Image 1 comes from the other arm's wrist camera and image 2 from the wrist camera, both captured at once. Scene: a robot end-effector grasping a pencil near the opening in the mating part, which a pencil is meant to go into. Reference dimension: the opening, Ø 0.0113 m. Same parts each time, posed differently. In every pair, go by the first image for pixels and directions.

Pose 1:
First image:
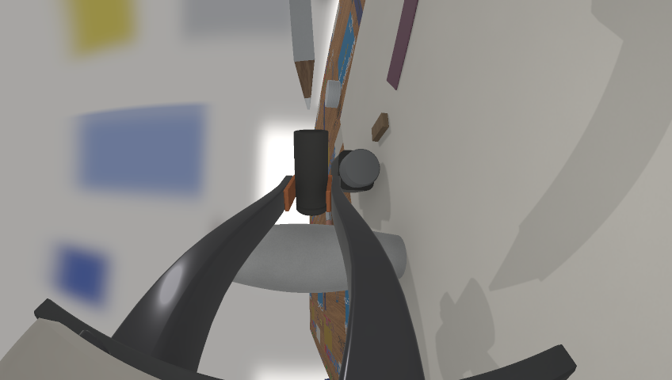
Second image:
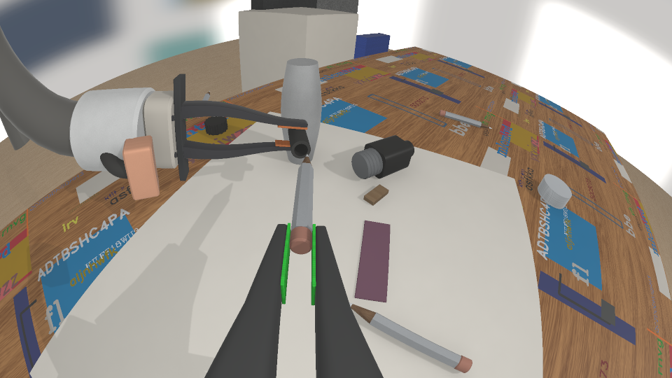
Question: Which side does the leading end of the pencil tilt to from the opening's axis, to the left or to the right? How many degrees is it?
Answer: 5° right
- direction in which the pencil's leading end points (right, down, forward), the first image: [0.05, 0.86, 0.50]

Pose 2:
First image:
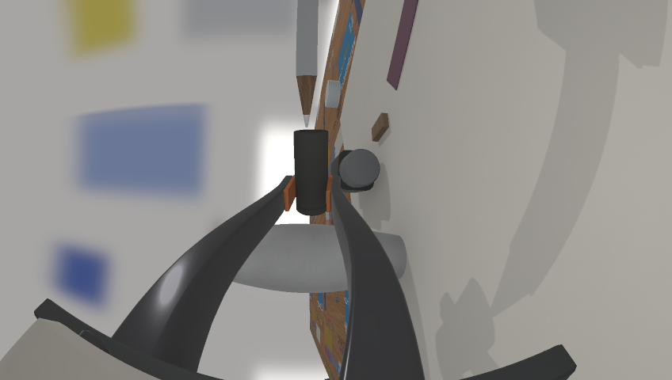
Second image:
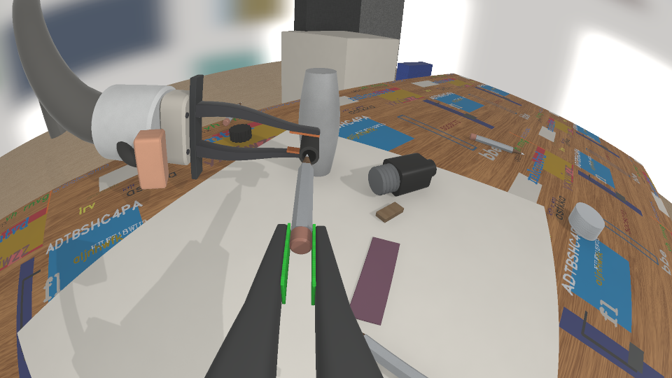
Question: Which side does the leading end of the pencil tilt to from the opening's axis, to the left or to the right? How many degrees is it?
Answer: 0°
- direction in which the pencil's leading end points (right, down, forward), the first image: [-0.01, 0.94, 0.34]

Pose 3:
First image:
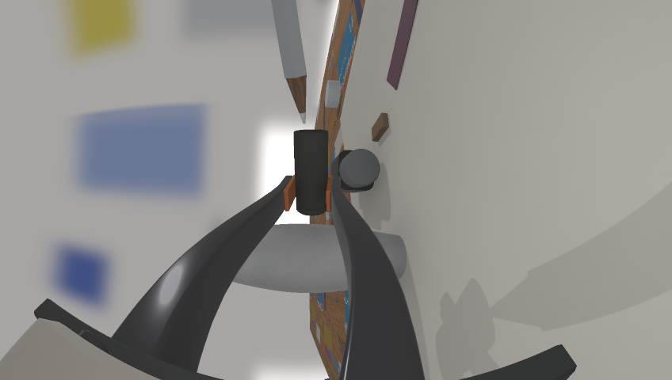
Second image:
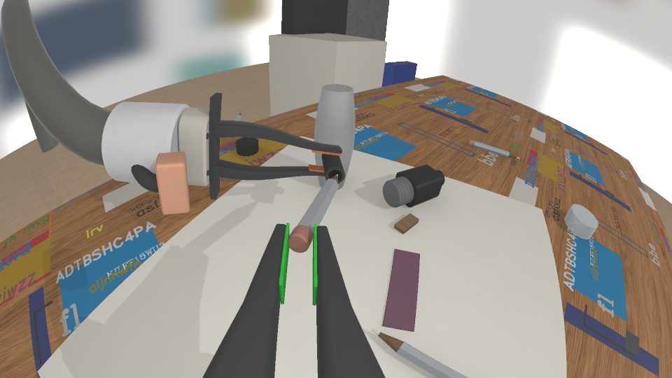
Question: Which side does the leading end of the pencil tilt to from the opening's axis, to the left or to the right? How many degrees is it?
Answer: 9° right
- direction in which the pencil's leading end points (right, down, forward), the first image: [0.10, 0.77, 0.63]

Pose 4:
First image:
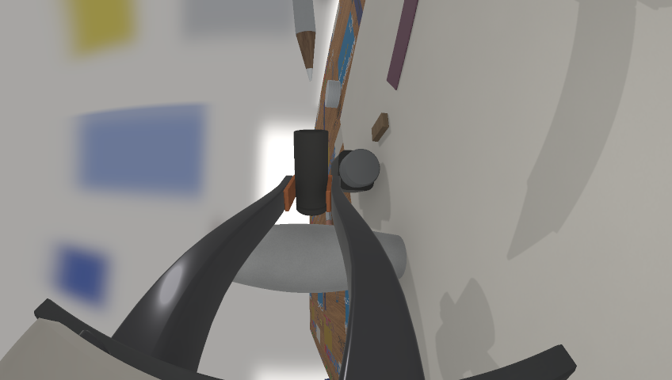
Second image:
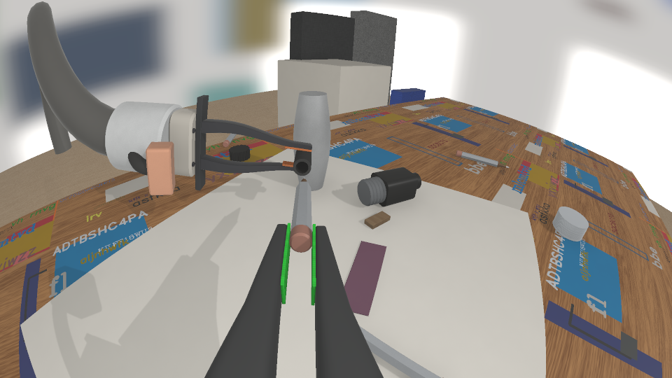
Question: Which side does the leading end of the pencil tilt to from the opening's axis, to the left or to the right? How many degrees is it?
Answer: 6° right
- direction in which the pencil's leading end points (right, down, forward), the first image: [0.10, 0.93, 0.34]

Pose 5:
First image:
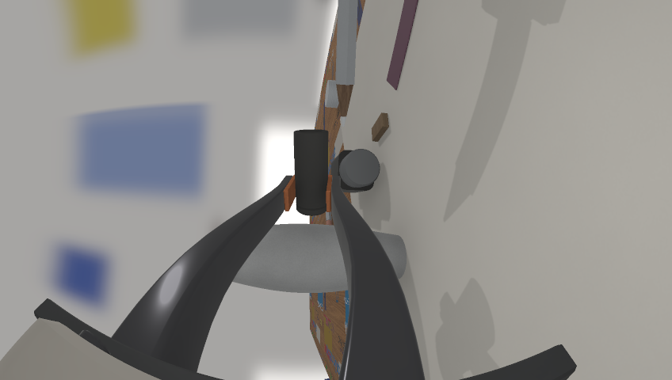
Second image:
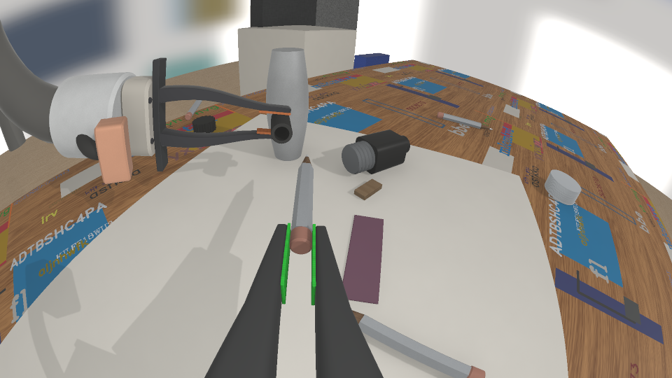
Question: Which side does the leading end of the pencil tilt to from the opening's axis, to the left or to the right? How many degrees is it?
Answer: 1° left
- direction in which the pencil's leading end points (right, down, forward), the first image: [-0.03, 0.88, 0.48]

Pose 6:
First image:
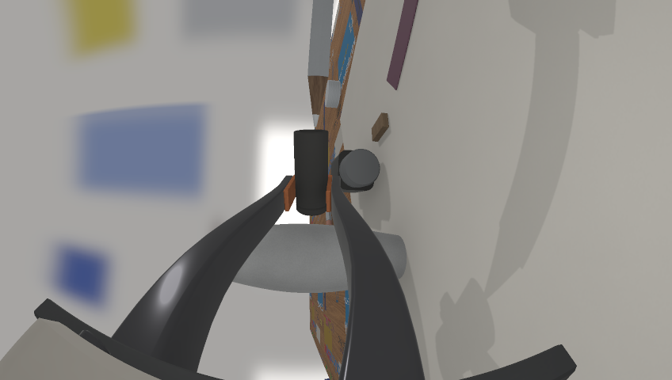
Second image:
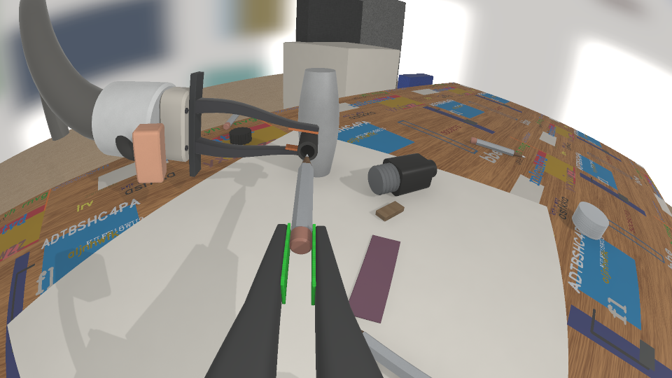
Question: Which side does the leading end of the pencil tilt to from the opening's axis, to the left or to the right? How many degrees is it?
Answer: 3° left
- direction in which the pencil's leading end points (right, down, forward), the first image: [-0.06, 0.94, 0.33]
